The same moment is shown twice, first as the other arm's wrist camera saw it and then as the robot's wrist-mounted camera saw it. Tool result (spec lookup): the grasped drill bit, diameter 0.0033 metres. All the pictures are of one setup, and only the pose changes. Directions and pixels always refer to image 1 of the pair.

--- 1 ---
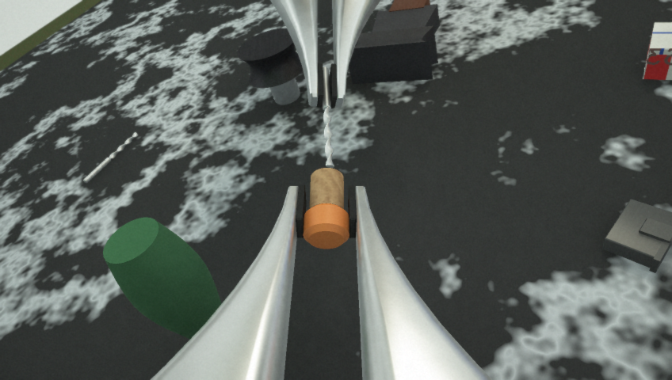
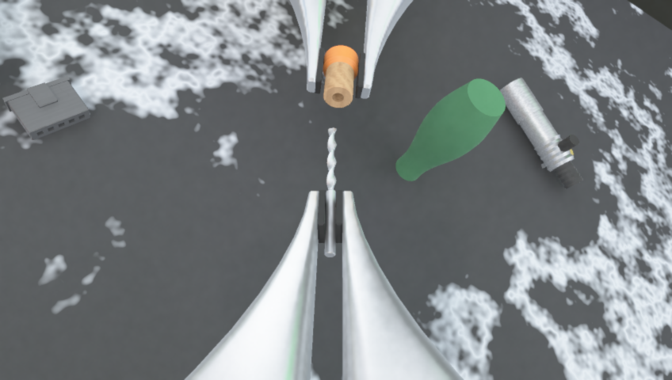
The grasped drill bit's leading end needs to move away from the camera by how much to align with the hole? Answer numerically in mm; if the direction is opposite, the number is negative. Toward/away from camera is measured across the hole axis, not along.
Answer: -6.7
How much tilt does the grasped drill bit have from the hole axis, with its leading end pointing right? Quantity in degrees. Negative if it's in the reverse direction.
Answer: 2.9
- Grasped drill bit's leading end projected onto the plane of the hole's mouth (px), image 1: (329, 189)

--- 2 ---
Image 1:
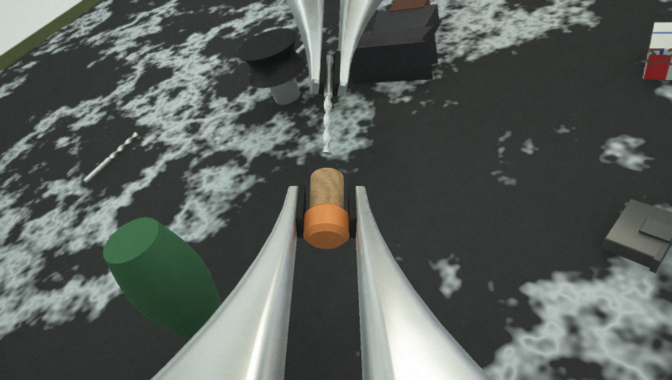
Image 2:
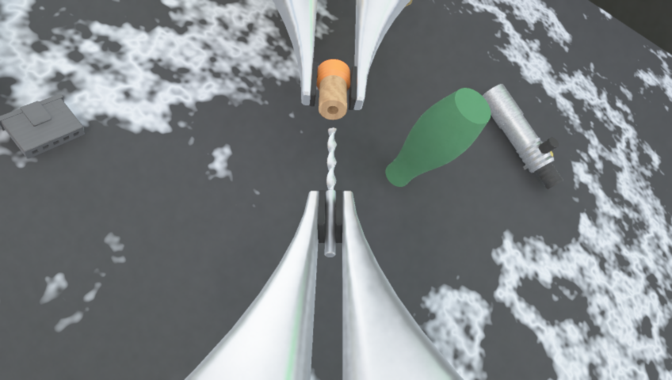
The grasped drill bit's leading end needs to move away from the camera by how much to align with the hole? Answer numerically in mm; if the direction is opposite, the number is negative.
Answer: 0.0
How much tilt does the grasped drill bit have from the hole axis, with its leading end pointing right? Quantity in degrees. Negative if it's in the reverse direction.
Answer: 0.0
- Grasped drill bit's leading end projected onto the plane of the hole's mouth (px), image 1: (327, 177)

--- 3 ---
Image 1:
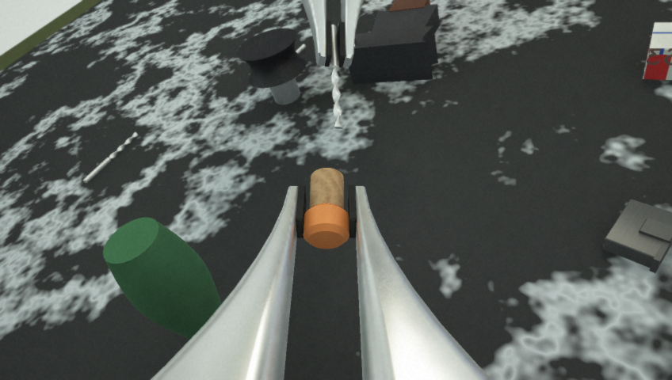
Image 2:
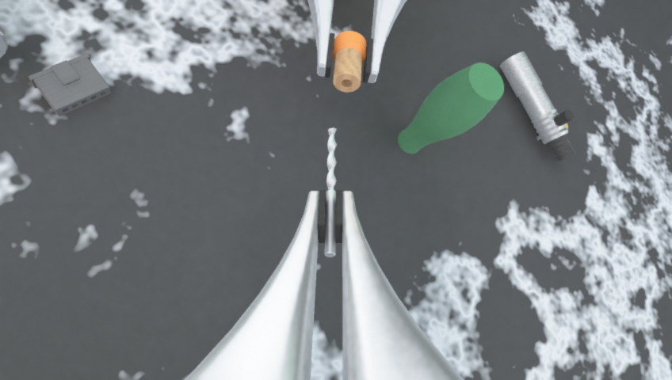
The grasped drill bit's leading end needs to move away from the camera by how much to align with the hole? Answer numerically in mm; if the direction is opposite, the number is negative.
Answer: -0.6
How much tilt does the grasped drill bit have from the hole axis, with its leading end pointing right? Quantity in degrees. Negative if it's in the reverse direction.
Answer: 2.8
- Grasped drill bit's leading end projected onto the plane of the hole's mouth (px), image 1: (339, 178)

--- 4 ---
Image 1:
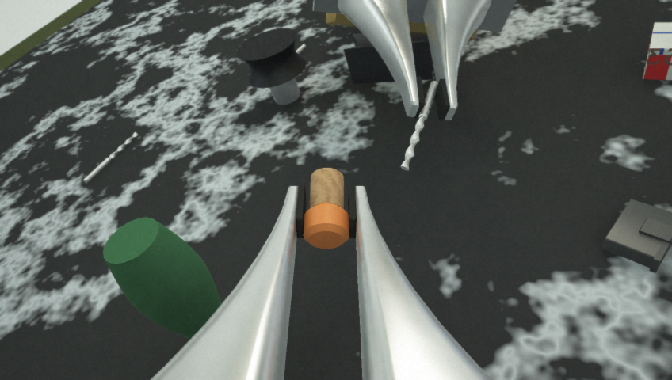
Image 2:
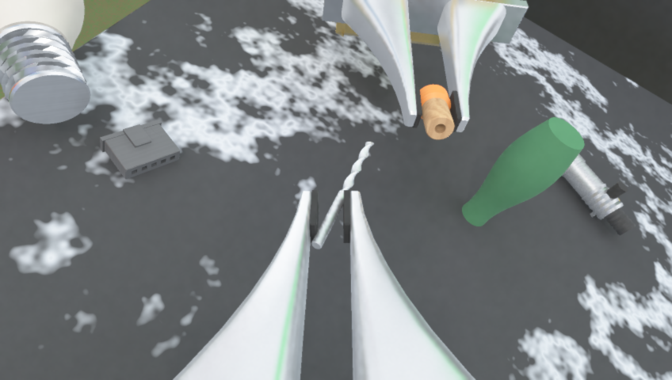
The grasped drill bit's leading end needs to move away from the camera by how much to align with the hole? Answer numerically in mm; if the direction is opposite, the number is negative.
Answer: -7.3
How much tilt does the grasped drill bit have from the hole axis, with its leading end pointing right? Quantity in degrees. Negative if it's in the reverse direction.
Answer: -19.1
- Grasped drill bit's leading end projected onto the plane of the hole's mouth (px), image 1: (406, 186)

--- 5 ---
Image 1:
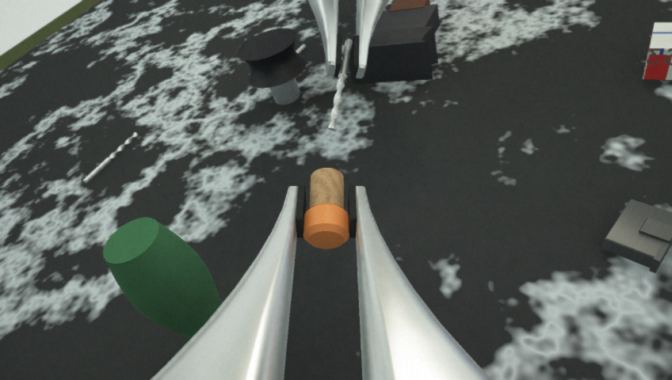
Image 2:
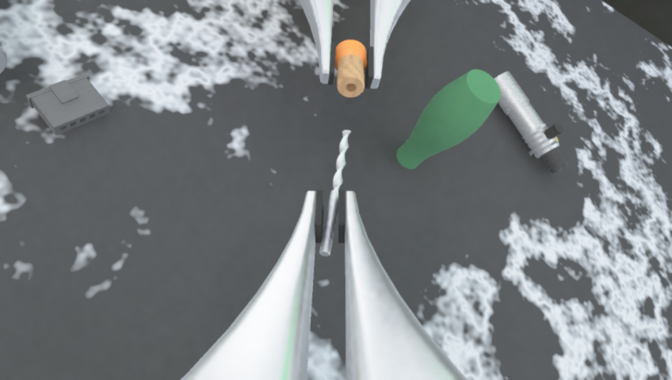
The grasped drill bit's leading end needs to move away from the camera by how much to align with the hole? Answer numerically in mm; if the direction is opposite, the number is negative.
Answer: -1.5
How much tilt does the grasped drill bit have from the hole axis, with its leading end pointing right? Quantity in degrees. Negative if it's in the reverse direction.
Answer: -7.6
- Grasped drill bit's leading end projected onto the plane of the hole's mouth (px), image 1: (332, 180)

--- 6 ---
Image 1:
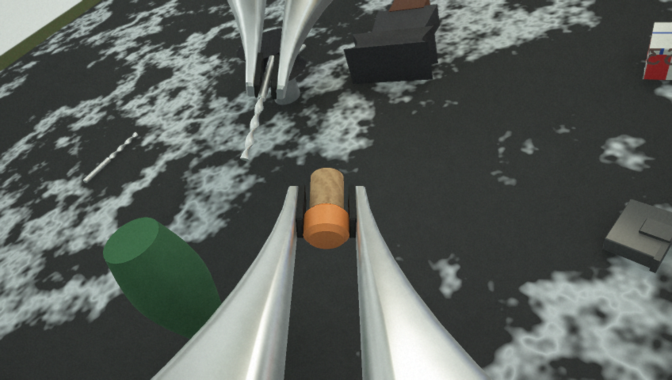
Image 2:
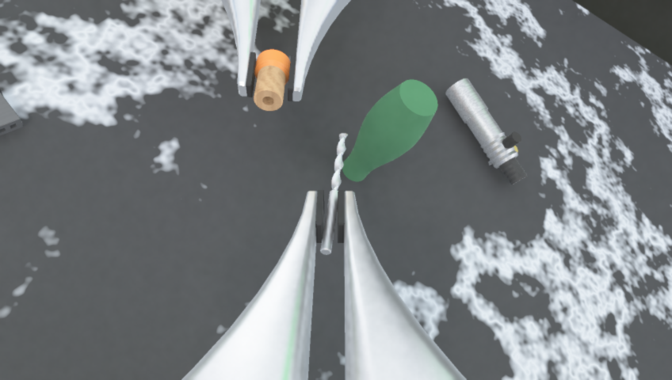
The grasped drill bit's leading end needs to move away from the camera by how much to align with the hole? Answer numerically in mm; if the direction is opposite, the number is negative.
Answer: -7.8
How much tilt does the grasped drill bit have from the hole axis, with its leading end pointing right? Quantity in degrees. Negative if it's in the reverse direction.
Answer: -5.8
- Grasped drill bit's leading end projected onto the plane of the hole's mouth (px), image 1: (241, 183)
